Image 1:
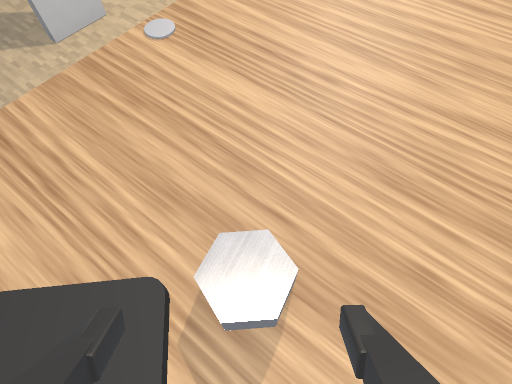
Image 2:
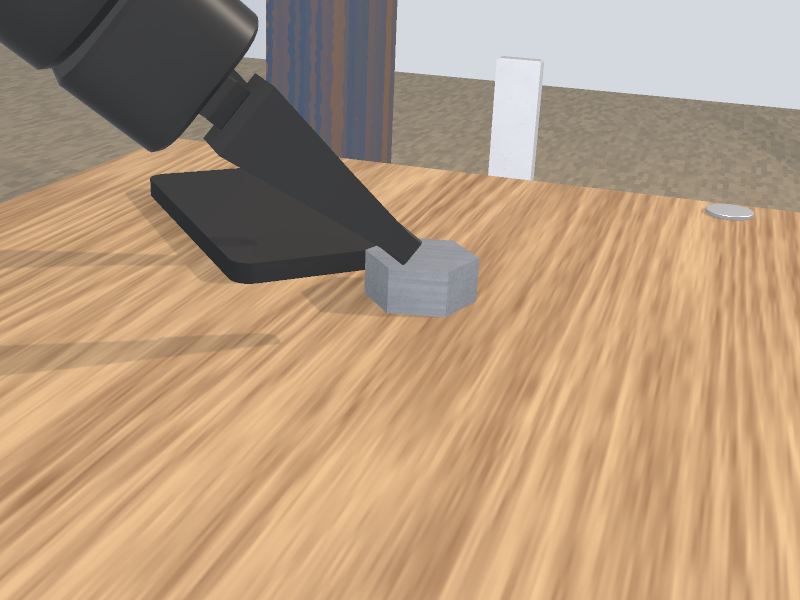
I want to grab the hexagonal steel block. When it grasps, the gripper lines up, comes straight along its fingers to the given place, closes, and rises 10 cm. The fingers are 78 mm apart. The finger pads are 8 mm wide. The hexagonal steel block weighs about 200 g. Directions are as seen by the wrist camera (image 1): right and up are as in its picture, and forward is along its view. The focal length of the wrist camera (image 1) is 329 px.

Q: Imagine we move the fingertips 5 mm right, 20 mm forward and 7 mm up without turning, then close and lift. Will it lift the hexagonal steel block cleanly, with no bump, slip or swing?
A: No.

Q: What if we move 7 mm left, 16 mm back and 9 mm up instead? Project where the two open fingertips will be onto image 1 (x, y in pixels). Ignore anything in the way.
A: [83, 310] and [331, 307]

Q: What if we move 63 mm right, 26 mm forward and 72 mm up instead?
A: [289, 132] and [467, 130]

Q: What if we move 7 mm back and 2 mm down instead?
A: [116, 333] and [344, 330]
